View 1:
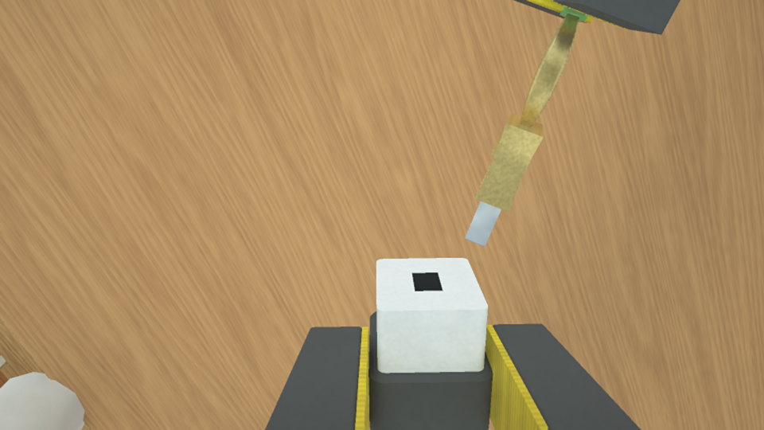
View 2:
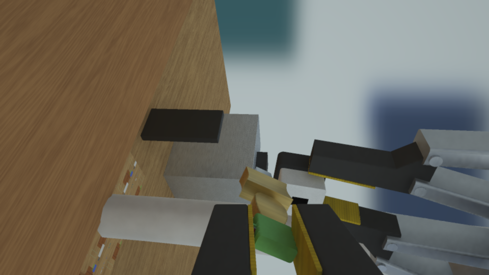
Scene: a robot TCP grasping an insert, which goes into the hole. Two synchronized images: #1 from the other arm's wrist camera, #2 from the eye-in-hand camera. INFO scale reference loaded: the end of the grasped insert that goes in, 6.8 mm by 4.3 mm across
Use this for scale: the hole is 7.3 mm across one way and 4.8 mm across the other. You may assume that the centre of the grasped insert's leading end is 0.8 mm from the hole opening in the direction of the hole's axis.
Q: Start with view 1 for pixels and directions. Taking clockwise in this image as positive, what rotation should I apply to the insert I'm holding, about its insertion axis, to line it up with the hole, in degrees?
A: -18°
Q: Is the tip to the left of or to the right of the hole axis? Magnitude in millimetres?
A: right, 9.0 mm
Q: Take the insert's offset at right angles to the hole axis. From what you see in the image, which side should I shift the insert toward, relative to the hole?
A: The left
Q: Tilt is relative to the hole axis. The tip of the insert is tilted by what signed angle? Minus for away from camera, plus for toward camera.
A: -2°
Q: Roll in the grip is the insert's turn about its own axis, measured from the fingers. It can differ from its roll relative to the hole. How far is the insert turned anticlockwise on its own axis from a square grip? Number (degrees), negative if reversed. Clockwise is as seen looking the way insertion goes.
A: -25
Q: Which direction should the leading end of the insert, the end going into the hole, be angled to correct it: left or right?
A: right
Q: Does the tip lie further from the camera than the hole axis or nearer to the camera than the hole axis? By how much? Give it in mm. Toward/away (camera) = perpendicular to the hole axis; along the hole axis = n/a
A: further, 20.4 mm
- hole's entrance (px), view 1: (426, 281)
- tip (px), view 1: (476, 237)
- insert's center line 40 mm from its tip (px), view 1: (559, 45)
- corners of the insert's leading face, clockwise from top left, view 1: (468, 228), (487, 236), (484, 247), (464, 238)
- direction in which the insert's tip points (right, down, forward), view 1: [-0.30, 0.88, 0.38]
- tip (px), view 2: (261, 174)
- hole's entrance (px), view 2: (299, 201)
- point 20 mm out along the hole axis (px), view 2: (301, 236)
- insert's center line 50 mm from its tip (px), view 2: (273, 235)
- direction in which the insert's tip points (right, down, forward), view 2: [-0.01, -0.21, 0.98]
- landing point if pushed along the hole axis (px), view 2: (261, 172)
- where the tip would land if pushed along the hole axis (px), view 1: (476, 241)
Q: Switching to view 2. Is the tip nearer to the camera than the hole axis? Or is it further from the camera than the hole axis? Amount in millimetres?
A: nearer, 14.9 mm
